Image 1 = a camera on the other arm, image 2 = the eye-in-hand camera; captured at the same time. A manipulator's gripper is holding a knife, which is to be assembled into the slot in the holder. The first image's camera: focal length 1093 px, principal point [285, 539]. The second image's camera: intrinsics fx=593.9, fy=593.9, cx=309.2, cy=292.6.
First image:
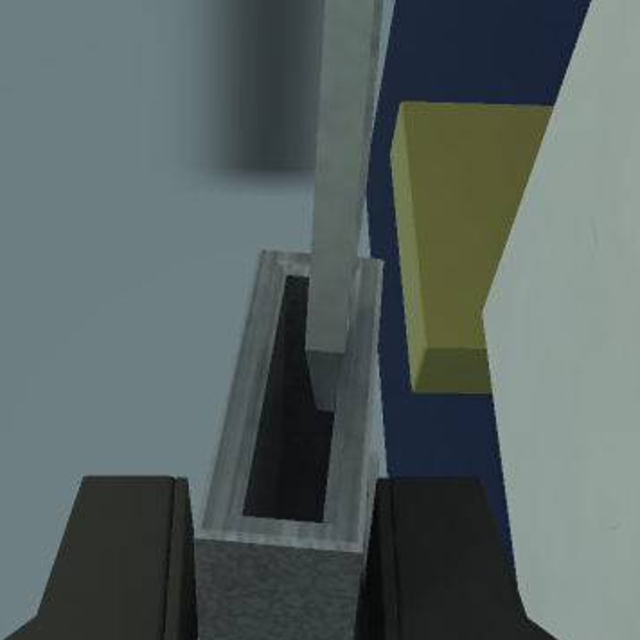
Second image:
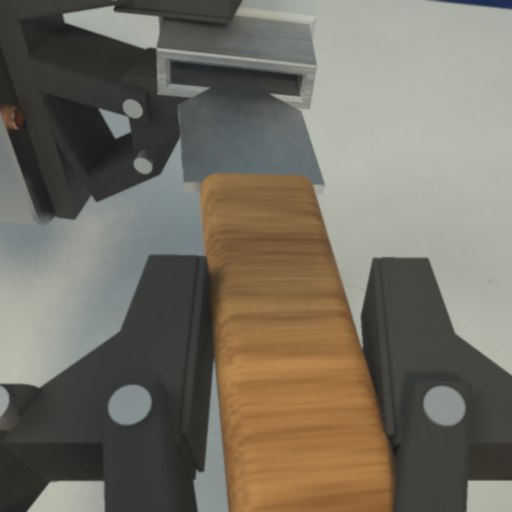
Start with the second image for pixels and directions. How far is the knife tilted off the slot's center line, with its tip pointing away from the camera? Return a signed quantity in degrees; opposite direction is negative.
-1

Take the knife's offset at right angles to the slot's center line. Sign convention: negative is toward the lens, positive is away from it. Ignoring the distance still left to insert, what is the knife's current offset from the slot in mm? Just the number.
2

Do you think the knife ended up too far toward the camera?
No

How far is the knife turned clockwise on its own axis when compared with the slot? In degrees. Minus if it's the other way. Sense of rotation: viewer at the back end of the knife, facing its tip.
1

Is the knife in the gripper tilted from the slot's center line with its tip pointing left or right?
left

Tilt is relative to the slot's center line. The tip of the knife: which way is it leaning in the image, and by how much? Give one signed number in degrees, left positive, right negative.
6°

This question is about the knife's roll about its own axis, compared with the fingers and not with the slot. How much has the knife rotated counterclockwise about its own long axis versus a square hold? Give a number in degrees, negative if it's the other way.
-8

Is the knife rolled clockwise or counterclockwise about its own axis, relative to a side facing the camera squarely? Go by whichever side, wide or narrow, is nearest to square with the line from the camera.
clockwise

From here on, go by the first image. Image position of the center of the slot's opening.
[302, 374]

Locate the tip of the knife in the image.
[331, 366]

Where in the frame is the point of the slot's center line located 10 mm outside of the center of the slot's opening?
[308, 242]

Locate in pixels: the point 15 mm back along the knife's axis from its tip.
[348, 143]

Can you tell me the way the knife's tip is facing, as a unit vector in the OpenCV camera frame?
[-0.04, 0.77, 0.64]

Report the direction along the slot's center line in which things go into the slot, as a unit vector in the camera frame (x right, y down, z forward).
[-0.03, 0.70, 0.71]

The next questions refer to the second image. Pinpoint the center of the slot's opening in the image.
[236, 81]

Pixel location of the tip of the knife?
[237, 91]

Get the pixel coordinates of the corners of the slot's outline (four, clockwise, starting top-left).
[169, 62], [303, 76], [300, 98], [170, 85]

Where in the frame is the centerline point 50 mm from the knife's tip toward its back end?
[270, 262]

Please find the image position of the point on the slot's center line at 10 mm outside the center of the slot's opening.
[236, 106]

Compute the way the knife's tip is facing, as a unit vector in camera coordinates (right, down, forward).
[-0.18, -0.73, 0.66]

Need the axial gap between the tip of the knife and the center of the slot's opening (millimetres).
1 mm

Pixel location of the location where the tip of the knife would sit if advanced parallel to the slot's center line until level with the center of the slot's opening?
[237, 89]

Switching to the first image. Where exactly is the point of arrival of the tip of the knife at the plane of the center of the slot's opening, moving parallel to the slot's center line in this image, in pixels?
[331, 375]

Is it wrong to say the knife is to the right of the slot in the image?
No
